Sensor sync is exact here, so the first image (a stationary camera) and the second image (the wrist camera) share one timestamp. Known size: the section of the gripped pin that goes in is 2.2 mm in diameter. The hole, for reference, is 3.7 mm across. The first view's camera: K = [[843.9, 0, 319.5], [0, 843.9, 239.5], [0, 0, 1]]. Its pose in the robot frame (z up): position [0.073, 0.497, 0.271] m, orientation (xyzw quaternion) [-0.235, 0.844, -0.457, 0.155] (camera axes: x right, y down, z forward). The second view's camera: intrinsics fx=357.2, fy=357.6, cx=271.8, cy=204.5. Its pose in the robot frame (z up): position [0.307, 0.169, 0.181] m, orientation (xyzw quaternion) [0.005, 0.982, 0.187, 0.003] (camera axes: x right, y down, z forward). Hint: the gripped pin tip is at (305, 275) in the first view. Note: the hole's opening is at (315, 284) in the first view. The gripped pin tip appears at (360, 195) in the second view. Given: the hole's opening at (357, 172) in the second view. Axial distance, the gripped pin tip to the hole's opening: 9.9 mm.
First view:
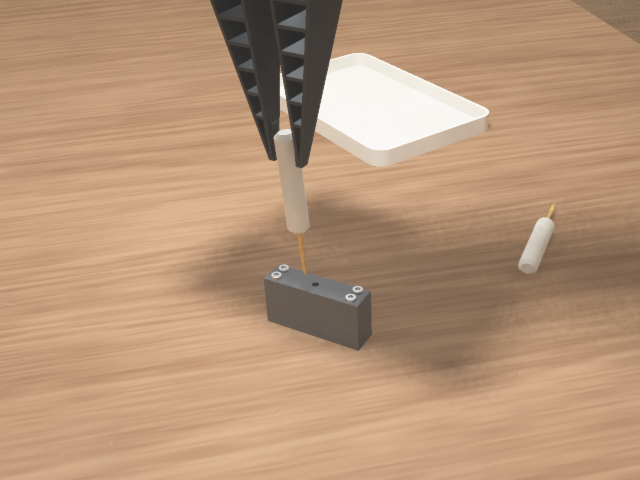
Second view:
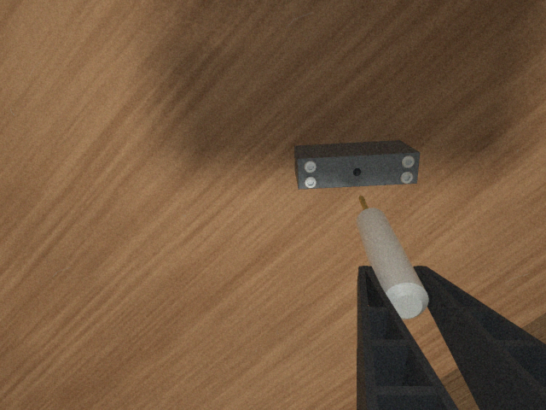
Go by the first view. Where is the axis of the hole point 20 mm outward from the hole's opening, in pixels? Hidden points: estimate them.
(313, 250)
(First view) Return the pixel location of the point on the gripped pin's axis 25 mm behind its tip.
(299, 230)
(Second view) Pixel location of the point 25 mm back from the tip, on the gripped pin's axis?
(370, 219)
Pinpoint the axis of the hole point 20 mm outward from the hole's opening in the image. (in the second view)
(368, 186)
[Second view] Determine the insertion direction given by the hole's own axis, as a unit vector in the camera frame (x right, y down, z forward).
[0.00, -0.37, 0.93]
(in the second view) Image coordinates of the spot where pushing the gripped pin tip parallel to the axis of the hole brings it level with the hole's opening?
(355, 188)
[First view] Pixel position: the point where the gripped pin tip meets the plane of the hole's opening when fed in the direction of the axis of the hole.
(306, 291)
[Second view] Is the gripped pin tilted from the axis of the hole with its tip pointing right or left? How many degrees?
4° right
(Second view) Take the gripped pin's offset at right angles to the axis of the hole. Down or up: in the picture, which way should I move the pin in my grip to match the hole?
up
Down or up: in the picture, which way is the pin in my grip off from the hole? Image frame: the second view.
down
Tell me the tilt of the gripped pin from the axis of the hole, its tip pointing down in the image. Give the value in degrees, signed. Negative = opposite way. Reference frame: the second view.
0
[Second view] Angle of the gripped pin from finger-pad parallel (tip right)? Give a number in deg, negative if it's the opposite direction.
4
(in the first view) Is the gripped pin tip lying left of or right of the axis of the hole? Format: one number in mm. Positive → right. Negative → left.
-5
